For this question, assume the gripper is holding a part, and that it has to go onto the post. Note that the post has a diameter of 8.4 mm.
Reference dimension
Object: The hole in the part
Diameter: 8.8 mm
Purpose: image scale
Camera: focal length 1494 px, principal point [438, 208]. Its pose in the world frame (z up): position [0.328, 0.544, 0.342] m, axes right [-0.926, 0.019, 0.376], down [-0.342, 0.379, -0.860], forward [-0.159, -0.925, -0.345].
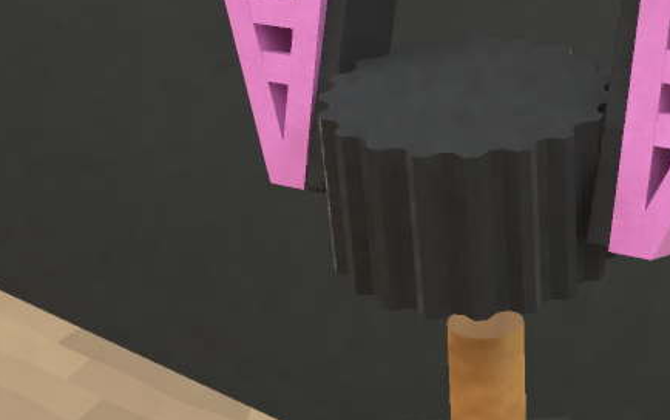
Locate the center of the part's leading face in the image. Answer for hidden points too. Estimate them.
[474, 244]
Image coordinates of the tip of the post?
[485, 322]
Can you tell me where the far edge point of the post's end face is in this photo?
[484, 306]
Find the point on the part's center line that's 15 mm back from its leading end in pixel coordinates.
[467, 114]
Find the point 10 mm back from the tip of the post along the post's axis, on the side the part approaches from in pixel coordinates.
[482, 238]
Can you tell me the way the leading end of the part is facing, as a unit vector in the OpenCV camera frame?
[0.06, 0.88, 0.47]
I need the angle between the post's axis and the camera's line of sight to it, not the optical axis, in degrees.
65 deg
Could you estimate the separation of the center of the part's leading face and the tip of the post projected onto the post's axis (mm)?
11 mm
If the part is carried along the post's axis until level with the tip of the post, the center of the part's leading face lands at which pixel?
[477, 340]
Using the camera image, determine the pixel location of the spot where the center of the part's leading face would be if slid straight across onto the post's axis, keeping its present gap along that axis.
[482, 228]
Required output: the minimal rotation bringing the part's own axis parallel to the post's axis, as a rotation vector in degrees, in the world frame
[6, -1, -3]
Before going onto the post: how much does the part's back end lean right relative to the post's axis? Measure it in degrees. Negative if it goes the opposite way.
-1
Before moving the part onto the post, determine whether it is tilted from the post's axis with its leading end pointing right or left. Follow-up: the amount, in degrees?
Right, 1 deg
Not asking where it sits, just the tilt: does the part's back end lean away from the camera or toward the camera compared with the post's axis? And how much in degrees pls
Toward, 7 deg
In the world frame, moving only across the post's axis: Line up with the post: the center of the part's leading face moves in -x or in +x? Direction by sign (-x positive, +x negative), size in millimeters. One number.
1
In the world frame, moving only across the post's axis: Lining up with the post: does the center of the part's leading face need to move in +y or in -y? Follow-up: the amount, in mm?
-y, 5 mm
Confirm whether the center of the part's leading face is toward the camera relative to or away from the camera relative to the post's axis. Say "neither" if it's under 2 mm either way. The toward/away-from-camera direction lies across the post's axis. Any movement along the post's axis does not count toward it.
Toward
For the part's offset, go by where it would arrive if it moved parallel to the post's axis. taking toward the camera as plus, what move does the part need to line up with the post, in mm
-5 mm
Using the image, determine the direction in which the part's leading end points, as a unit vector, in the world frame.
[-0.43, -0.10, -0.90]
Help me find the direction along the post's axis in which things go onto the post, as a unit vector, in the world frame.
[-0.41, 0.02, -0.91]
